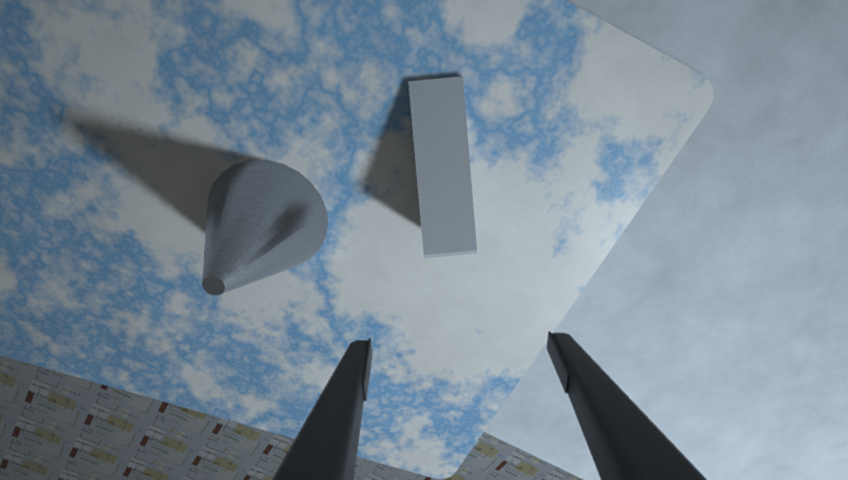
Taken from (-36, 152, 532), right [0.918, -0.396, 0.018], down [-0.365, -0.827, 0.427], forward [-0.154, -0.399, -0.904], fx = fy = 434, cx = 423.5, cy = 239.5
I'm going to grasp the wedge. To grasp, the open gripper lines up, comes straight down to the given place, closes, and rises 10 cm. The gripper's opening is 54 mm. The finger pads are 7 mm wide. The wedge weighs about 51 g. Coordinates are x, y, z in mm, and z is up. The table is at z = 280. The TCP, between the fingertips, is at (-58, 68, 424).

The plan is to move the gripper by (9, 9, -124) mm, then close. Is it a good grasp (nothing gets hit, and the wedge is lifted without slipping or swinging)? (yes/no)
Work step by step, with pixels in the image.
Open fingertips: (399, 184) and (496, 180)
Their height above the table: 21 mm
Way in: clear.
The fingers overlap it by 6 mm from their tips.
Width at the pads: 29 mm
Once gripped, the pads press on it head-on.
Weight: about 51 g
Center of mass: (443, 186), 5 mm horizontally from the middle of where it's gripped
The pads can hold that.
Answer: yes

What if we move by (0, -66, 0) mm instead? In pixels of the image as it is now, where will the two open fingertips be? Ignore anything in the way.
(451, 476) and (597, 471)

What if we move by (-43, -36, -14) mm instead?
(315, 428) and (455, 423)

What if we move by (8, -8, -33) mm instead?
(408, 297) and (550, 292)

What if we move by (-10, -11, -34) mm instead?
(369, 318) and (507, 313)
